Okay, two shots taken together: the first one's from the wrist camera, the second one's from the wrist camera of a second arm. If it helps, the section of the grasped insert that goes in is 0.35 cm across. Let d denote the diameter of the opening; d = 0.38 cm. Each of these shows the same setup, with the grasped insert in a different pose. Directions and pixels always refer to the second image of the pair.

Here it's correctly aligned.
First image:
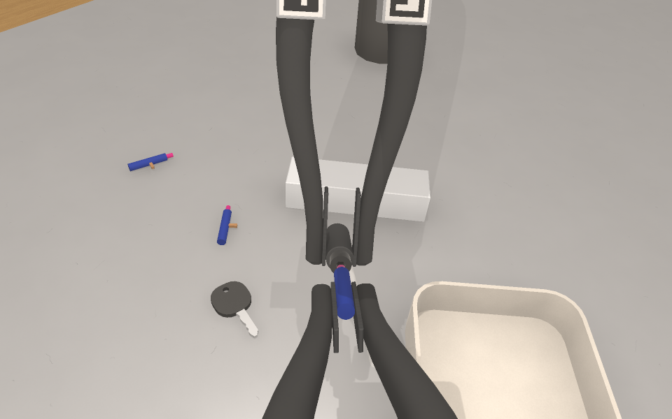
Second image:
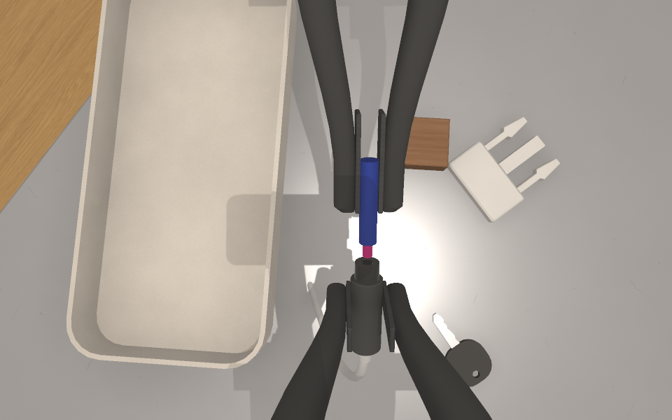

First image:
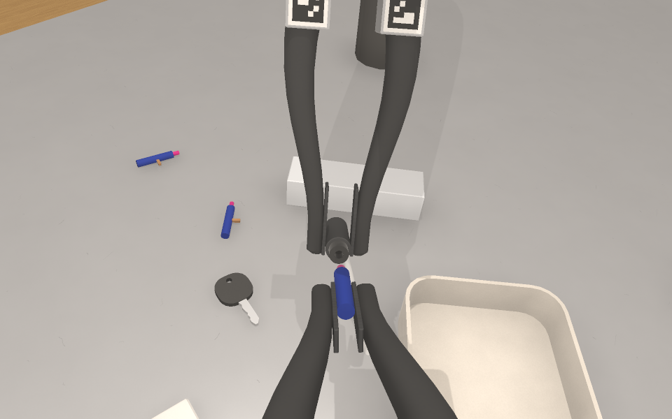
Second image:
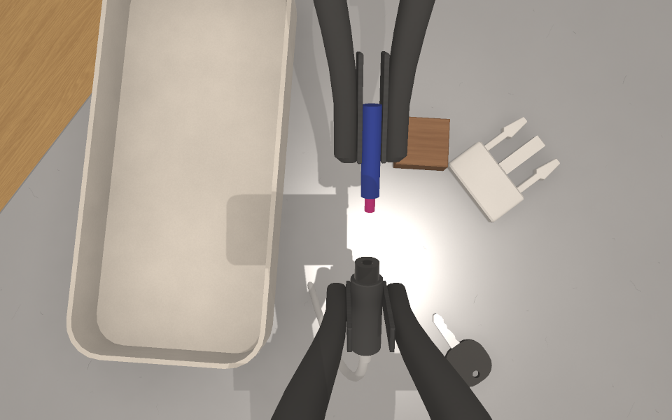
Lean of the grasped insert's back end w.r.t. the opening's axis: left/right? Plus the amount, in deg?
0°

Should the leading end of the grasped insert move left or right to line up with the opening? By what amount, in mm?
left, 0.4 mm

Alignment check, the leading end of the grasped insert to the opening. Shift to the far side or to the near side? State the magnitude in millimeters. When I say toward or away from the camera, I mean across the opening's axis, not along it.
far side, 2.7 mm

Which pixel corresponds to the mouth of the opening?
(367, 262)

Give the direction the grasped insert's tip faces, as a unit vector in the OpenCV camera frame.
[0.00, 0.93, 0.37]

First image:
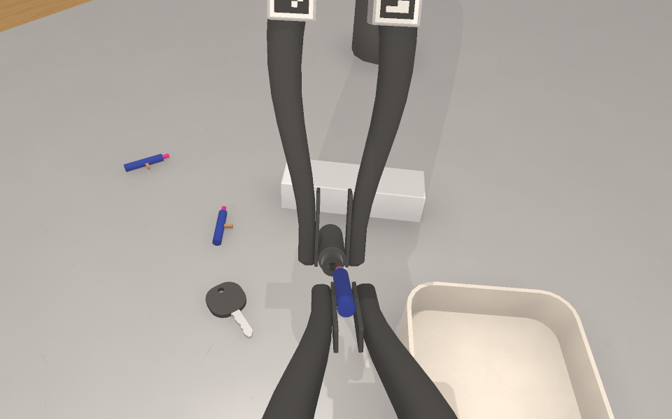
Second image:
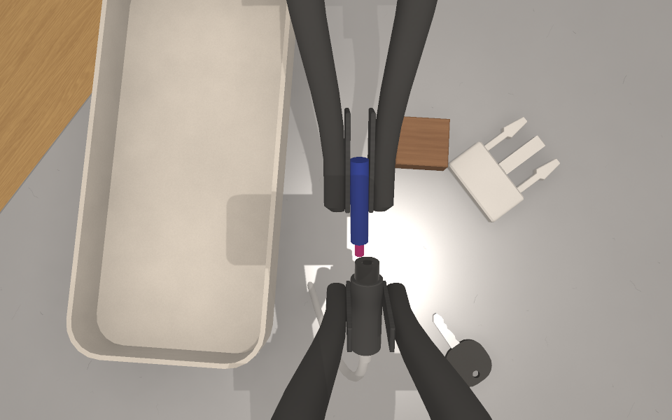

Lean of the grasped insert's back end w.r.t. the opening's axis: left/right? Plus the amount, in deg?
left, 1°

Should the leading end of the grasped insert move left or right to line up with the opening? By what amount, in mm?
right, 2.8 mm

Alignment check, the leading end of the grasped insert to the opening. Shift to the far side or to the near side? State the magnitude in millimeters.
0.0 mm

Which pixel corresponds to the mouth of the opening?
(367, 262)

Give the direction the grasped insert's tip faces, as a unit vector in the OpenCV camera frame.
[0.02, 0.91, 0.42]

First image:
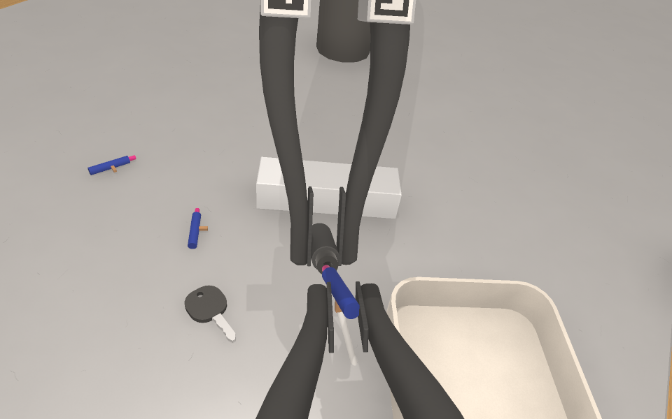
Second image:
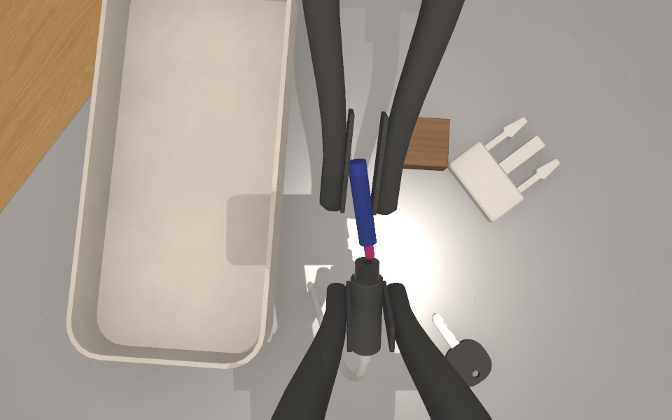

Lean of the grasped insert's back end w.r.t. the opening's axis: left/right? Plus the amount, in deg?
left, 8°

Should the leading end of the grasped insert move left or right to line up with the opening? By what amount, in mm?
left, 0.9 mm

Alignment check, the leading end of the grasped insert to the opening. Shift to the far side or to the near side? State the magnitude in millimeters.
near side, 0.4 mm

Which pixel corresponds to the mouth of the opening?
(367, 262)

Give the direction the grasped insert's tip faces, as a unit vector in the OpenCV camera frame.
[0.15, 0.92, 0.37]

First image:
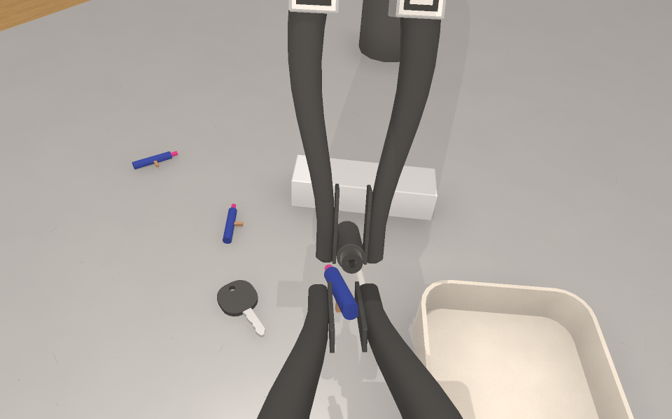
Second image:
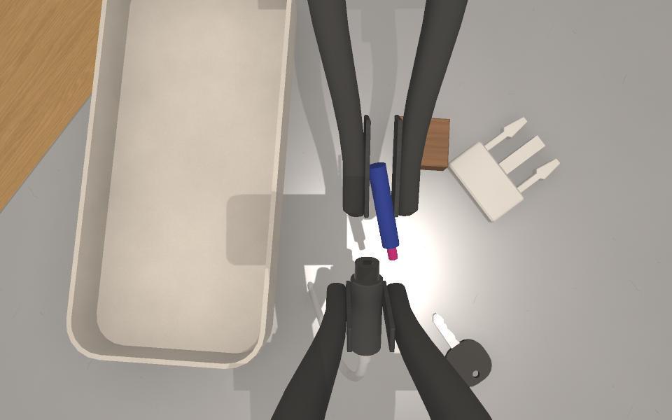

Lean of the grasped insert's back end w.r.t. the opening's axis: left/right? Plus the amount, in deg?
left, 11°

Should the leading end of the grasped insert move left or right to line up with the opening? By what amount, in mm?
left, 9.3 mm

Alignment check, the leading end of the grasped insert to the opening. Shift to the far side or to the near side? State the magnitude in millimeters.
near side, 2.8 mm

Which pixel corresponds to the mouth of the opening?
(367, 262)

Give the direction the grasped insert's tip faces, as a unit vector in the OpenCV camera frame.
[0.20, 0.91, 0.35]

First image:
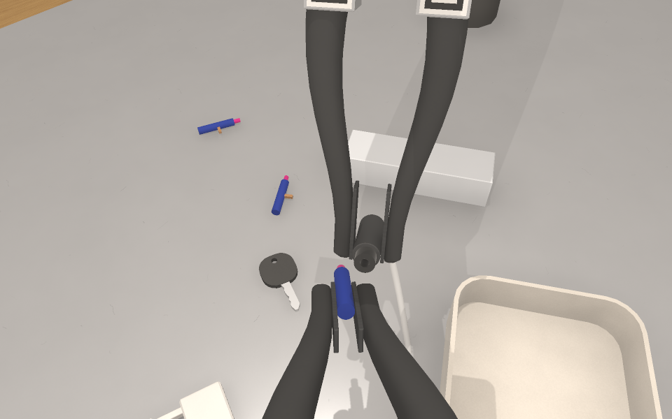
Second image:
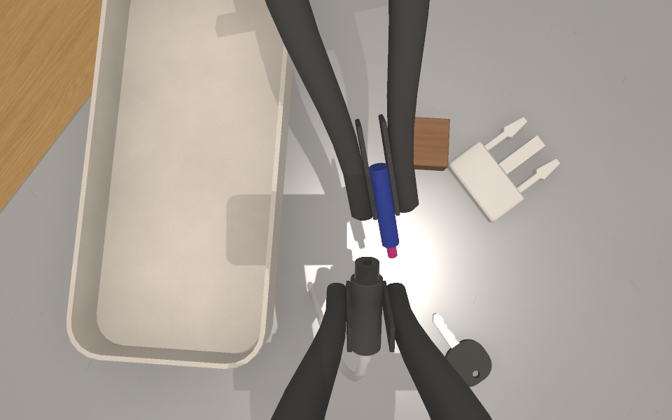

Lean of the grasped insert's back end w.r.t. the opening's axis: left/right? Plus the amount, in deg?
left, 10°

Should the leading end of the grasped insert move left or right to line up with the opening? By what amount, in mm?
left, 9.0 mm

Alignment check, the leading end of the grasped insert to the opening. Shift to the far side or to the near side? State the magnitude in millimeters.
near side, 3.8 mm

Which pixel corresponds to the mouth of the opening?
(367, 262)

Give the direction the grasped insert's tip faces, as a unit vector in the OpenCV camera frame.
[0.18, 0.87, 0.46]
